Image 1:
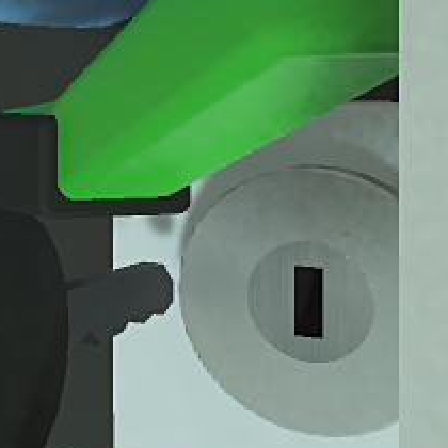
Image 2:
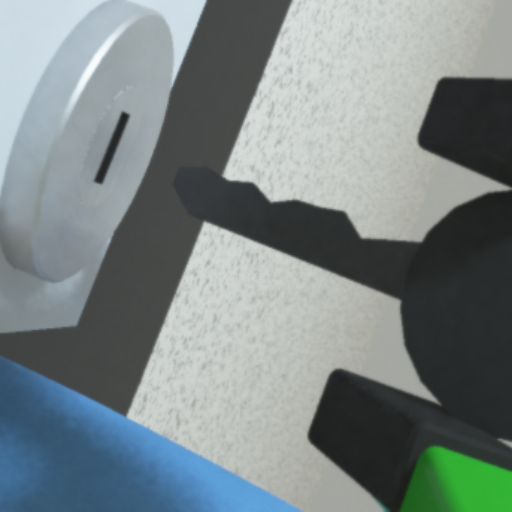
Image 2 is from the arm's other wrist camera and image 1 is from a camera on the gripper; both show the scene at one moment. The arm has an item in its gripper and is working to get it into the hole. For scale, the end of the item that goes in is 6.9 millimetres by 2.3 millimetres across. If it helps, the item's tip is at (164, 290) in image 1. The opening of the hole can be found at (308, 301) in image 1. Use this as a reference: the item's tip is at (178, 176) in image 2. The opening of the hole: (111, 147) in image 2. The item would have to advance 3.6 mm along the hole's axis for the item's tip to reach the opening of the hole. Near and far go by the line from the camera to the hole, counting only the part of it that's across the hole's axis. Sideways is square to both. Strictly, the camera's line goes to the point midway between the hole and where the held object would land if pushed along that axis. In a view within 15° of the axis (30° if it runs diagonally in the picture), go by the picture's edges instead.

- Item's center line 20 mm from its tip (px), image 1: (84, 316)
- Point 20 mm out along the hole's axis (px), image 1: (244, 330)
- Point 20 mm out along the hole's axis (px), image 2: (299, 221)
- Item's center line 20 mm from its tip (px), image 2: (347, 243)
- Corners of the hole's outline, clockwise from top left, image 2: (121, 110), (130, 114), (102, 184), (92, 181)
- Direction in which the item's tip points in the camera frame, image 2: [-0.91, -0.33, 0.27]
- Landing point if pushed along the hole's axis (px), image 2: (149, 165)
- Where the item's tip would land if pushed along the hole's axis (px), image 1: (176, 286)

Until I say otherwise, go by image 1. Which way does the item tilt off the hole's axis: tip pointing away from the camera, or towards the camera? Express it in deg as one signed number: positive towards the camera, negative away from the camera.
0

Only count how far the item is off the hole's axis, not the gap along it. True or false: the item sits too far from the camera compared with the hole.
True

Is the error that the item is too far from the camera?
Yes

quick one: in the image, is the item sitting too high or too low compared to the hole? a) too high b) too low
a

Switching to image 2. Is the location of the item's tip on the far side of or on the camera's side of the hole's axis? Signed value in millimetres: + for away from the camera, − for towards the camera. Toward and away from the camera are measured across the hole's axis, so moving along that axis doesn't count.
+14
